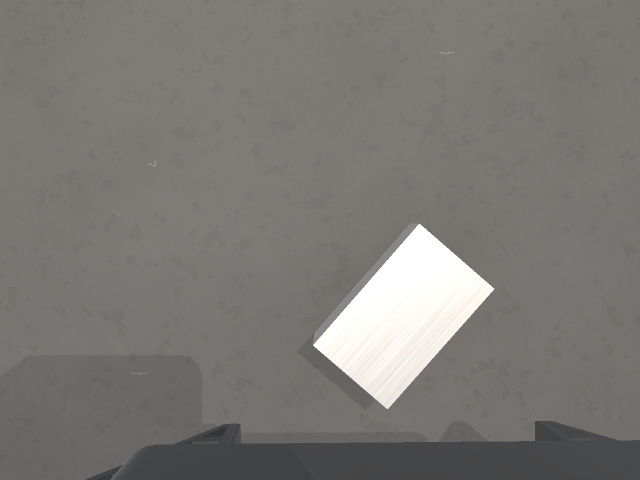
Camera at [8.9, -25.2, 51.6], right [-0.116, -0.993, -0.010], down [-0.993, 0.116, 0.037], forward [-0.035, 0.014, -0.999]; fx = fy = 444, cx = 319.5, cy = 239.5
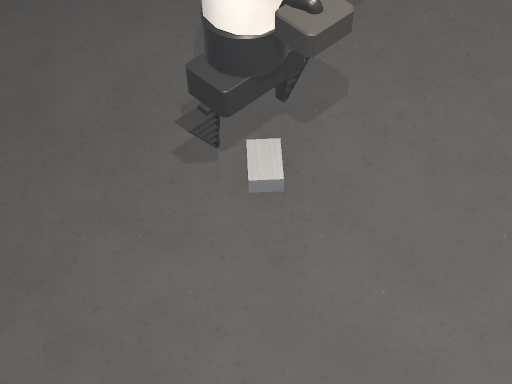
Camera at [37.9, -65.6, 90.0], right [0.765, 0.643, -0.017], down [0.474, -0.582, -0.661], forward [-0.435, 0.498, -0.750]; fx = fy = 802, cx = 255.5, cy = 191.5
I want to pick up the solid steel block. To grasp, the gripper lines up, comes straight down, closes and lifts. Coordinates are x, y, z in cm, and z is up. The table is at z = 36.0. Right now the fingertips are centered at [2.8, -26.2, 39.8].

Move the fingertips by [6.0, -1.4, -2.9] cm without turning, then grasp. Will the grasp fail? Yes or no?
Yes

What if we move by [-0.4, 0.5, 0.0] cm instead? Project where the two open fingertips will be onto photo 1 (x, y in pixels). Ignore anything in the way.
[223, 461] and [516, 458]
